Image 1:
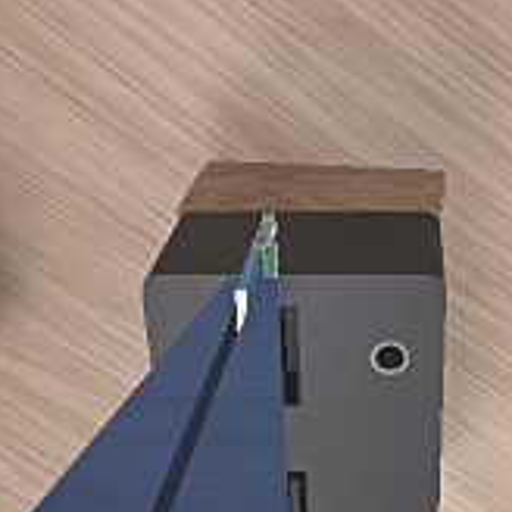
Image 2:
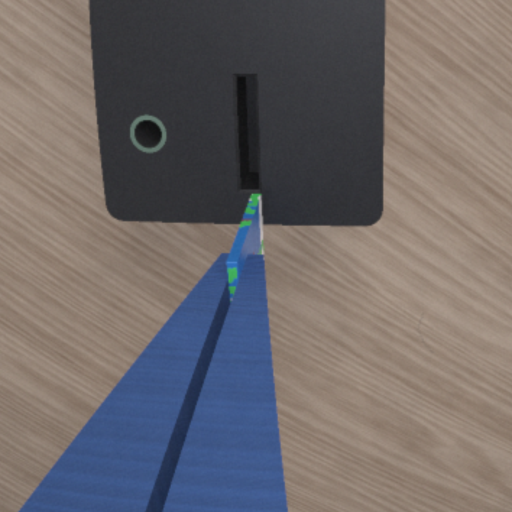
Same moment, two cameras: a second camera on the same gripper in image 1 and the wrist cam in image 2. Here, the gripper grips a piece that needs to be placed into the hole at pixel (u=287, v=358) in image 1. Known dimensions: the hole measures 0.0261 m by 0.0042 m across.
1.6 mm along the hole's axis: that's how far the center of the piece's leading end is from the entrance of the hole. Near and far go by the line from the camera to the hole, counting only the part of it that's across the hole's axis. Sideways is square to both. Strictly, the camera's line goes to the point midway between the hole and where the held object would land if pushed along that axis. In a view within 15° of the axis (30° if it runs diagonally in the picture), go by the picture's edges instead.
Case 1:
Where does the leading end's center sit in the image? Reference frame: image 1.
(272, 265)
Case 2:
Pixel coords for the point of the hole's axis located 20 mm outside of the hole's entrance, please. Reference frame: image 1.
(274, 419)
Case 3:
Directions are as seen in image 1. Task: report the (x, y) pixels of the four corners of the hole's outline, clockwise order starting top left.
(274, 308), (294, 308), (298, 405), (280, 405)
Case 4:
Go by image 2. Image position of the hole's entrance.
(247, 134)
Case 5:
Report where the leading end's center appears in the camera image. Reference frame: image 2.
(259, 241)
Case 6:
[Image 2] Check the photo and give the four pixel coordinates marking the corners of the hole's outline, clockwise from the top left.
(235, 77), (254, 77), (258, 190), (240, 190)
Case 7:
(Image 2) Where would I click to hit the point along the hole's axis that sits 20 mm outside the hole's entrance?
(230, 163)
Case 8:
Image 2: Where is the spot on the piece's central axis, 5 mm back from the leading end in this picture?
(255, 251)
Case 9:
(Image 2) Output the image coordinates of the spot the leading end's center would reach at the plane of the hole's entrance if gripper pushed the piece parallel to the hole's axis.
(260, 238)
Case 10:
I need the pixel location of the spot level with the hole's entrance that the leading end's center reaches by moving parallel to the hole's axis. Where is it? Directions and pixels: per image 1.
(273, 261)
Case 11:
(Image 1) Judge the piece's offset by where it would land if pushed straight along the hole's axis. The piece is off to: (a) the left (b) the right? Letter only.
a
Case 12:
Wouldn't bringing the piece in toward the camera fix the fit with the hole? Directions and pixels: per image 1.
No
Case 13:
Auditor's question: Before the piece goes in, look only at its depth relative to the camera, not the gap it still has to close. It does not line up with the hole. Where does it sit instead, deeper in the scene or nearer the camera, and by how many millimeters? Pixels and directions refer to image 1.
Nearer the camera, 23.7 mm
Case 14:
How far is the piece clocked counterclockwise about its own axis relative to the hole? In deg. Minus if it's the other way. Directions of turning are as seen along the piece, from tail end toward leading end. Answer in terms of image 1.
-1
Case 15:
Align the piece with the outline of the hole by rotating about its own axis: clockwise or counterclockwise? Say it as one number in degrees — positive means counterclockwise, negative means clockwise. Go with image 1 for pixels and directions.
1
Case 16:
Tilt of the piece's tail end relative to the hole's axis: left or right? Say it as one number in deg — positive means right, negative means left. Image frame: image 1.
-1
